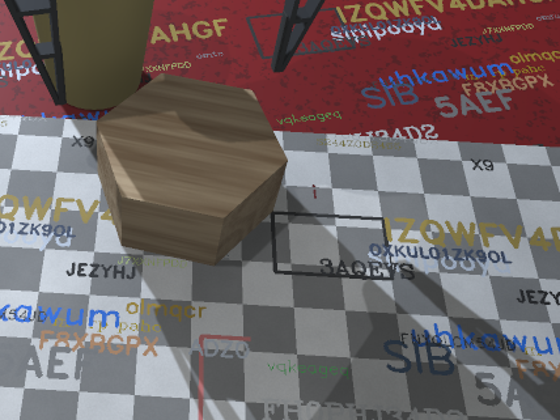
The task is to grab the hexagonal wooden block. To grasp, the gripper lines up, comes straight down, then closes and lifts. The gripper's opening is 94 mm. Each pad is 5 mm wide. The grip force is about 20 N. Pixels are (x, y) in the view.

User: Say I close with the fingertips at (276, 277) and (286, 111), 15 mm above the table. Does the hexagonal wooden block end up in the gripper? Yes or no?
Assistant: No
